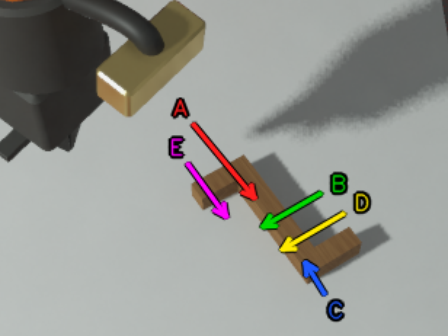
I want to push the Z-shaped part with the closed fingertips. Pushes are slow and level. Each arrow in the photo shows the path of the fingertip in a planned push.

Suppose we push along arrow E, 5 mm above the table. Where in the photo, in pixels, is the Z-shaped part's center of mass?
(275, 218)

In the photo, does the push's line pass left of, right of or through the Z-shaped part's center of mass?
Left of it

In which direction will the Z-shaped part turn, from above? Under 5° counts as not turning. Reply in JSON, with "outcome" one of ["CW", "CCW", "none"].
{"outcome": "CCW"}
